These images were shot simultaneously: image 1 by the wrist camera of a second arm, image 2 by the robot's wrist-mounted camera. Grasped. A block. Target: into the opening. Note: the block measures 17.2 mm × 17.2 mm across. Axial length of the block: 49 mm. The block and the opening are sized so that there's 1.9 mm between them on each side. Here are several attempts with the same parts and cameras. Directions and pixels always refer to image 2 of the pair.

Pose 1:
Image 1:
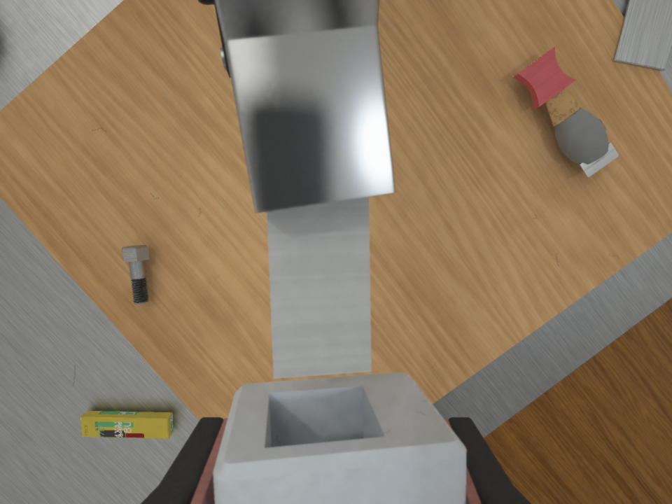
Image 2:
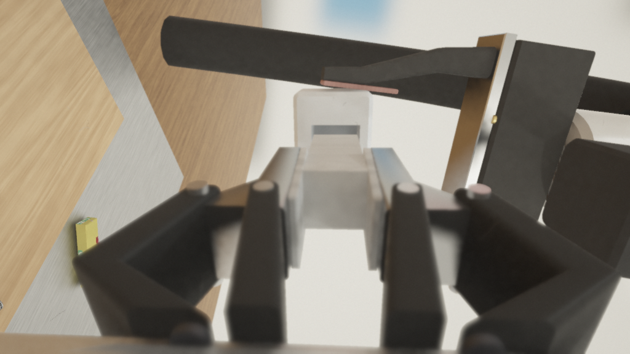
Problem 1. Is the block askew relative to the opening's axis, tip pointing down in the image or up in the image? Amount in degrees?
0°
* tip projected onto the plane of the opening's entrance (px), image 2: [335, 148]

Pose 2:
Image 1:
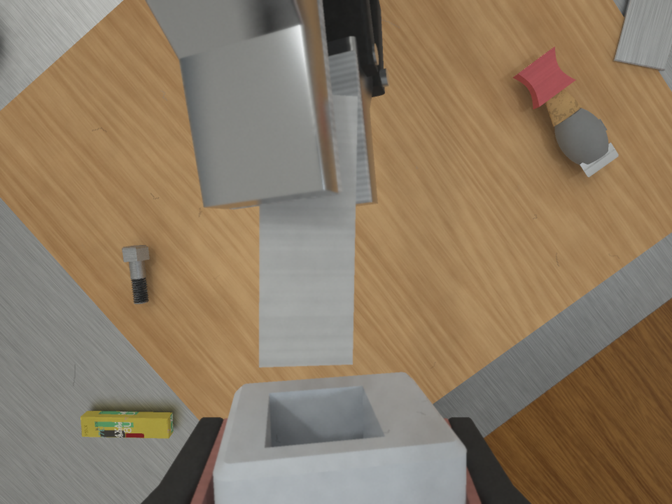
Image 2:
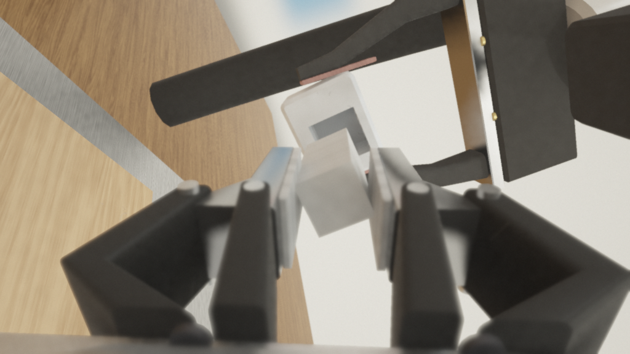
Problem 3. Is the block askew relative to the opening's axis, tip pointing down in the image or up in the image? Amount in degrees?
2° down
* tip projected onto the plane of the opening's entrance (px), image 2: [334, 148]
